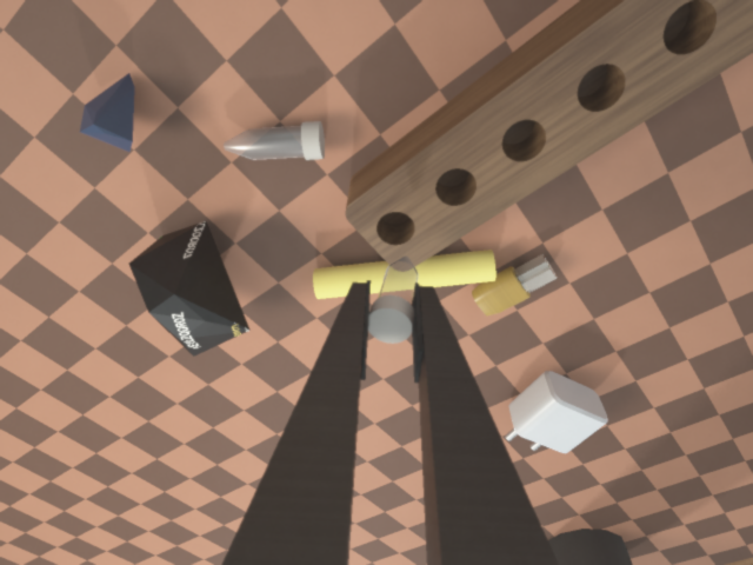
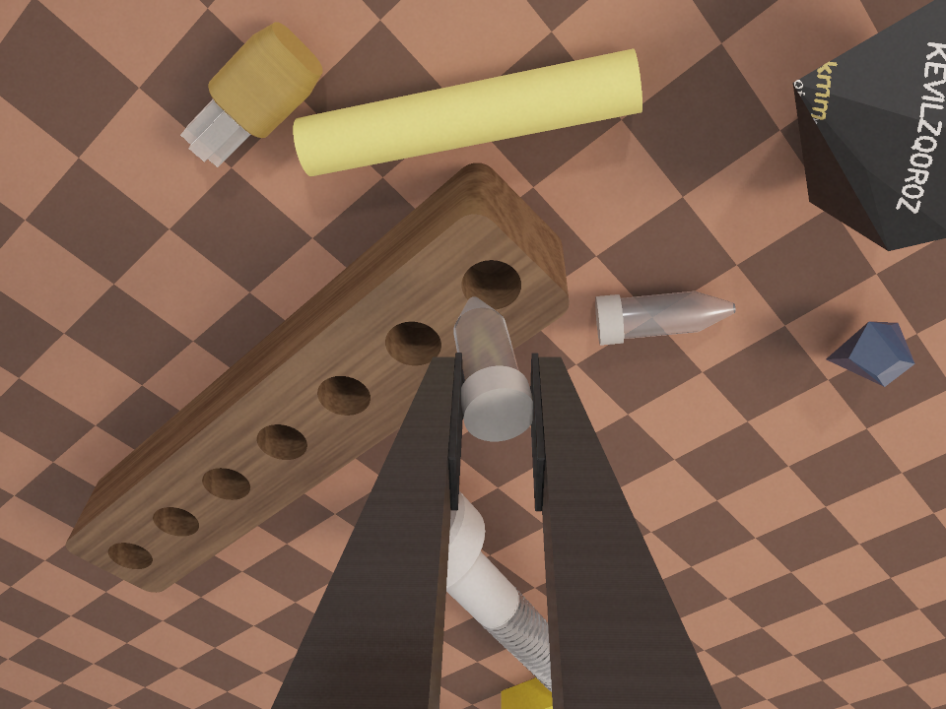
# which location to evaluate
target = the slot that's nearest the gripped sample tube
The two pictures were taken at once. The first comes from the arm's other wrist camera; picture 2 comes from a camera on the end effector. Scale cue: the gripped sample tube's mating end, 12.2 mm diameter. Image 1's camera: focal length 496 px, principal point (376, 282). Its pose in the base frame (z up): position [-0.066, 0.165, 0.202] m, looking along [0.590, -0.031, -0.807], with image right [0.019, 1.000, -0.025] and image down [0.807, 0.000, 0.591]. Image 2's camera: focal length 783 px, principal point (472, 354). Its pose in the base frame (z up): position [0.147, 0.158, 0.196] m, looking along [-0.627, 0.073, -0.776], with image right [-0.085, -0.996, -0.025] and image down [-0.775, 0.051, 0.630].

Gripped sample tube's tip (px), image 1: (405, 259)
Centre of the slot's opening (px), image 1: (395, 228)
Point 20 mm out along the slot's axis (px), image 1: (396, 256)
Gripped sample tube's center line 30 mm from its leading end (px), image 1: (393, 307)
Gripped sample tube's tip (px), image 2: (473, 302)
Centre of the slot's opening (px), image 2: (491, 285)
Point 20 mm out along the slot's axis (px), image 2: (490, 332)
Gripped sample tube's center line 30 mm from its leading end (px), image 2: (492, 383)
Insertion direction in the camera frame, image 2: [0.02, -0.63, 0.78]
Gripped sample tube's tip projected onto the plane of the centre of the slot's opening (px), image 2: (475, 269)
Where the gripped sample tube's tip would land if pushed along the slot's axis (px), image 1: (405, 239)
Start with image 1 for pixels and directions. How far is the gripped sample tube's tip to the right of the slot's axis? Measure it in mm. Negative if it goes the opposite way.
4
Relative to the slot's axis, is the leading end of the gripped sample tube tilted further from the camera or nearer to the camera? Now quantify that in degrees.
Further, 1°
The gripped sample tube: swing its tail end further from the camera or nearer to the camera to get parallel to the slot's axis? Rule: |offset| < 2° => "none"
none
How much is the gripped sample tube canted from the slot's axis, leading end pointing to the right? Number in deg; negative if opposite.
9
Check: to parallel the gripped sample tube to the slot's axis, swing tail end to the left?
No
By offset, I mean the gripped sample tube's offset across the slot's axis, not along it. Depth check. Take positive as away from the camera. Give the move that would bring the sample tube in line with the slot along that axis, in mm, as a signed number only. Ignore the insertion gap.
-5
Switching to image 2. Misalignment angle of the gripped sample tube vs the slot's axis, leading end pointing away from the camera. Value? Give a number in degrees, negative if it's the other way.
0
